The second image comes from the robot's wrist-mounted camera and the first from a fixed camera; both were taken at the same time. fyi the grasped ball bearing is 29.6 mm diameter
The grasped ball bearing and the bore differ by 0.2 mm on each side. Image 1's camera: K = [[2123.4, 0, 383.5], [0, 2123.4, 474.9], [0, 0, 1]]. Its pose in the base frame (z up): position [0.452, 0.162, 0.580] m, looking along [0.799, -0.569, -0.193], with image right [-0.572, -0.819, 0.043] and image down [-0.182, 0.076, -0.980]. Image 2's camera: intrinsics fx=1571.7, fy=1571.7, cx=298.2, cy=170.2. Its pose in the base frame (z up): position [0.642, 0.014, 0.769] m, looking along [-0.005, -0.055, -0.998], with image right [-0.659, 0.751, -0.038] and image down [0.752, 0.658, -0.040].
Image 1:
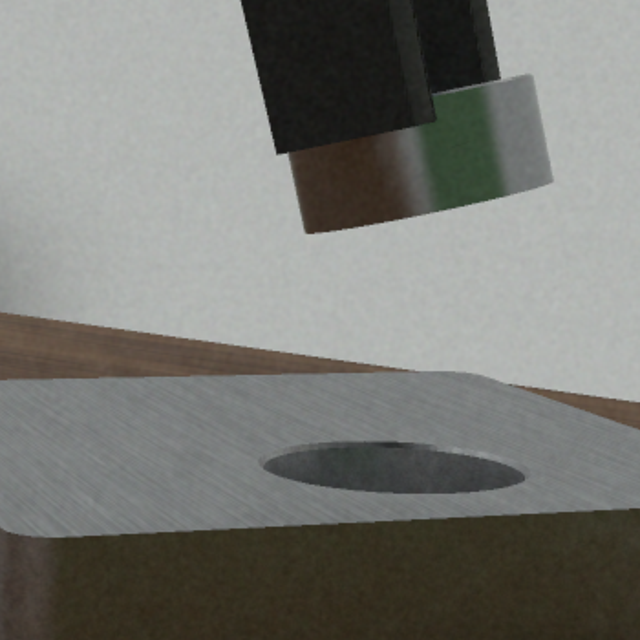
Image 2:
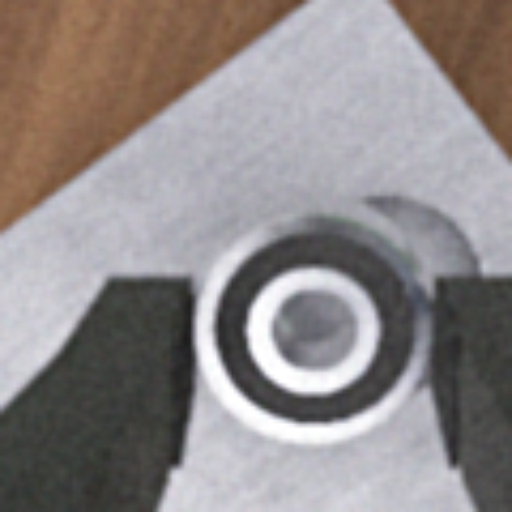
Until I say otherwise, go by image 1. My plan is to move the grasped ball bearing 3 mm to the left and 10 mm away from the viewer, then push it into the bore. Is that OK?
No. That move goes the wrong way. Swing the grasped ball bearing's back end 14° to the right, pivoting on its leading end. Shift the grasped ball bearing 3 mm to the left and 10 mm toward the viewer. Then guide it straight in.

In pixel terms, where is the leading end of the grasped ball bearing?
(428, 206)

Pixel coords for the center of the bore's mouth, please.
(394, 465)

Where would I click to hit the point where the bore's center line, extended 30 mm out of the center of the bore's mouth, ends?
(406, 202)

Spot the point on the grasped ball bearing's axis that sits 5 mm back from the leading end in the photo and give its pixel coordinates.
(420, 164)

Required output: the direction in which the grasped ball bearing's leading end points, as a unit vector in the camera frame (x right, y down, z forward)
[0.20, 0.96, 0.17]

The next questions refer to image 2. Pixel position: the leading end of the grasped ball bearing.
(312, 301)

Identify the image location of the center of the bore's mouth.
(384, 296)

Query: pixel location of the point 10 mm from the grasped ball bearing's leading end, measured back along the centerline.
(313, 324)

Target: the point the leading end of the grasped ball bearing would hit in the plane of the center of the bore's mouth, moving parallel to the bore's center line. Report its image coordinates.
(318, 293)

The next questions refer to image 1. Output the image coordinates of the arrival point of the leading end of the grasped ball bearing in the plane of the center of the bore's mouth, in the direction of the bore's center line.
(417, 451)

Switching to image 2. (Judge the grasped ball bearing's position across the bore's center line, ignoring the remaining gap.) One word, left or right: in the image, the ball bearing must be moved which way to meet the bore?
right

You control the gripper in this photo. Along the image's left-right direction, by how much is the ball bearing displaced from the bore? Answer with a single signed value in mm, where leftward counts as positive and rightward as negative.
+10 mm
